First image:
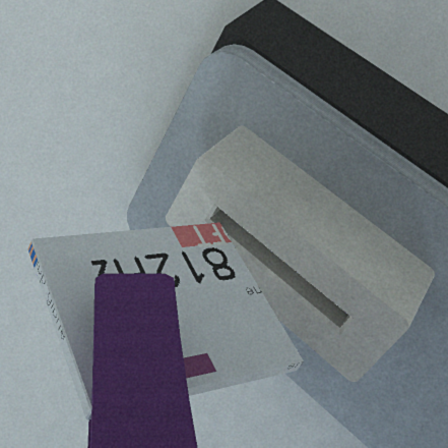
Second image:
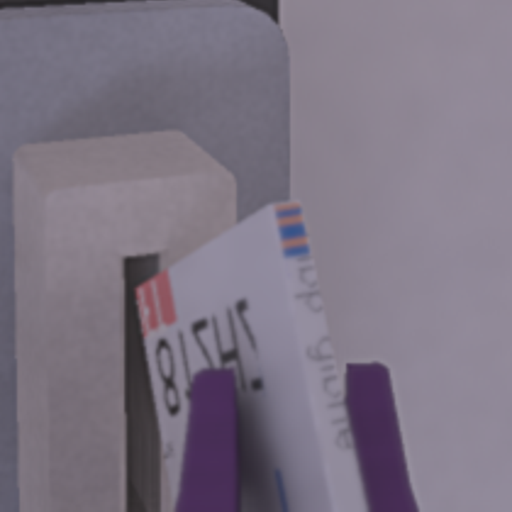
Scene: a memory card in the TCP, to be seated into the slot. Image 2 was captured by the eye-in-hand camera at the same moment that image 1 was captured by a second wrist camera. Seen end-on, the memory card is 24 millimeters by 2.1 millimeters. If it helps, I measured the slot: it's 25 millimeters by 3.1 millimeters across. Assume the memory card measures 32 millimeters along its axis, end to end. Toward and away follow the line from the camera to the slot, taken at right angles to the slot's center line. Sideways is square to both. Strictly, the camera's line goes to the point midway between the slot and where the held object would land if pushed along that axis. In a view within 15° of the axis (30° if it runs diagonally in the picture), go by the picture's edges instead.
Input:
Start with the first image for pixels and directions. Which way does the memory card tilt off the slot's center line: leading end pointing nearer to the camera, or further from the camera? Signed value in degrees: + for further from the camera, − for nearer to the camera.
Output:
0
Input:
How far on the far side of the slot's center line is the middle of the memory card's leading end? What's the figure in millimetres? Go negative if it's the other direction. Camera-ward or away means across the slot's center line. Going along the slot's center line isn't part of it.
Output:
-0.5
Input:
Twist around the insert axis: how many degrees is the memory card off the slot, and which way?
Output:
2°, counterclockwise
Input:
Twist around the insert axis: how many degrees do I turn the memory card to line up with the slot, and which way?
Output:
2°, clockwise
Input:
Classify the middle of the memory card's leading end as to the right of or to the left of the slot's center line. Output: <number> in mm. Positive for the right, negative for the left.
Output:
0.1
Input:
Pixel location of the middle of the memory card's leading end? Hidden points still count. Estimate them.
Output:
[256, 290]
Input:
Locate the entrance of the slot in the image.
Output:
[275, 267]
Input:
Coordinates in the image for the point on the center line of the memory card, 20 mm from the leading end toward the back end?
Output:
[139, 308]
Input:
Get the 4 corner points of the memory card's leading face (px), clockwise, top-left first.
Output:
[220, 222], [304, 361], [297, 370], [215, 231]
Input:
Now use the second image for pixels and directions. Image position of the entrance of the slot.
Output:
[144, 402]
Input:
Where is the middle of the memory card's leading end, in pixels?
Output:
[174, 441]
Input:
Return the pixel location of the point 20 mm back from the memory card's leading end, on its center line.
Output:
[260, 419]
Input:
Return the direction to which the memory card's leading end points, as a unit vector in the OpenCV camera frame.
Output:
[-0.36, 0.39, 0.85]
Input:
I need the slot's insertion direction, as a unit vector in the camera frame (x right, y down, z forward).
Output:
[-0.37, -0.11, 0.92]
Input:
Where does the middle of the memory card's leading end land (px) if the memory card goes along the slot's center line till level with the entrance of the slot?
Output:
[149, 402]
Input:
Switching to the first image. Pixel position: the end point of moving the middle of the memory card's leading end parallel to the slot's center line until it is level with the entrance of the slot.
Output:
[277, 265]
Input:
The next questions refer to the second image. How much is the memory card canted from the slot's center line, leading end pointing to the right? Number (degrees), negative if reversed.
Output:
-2
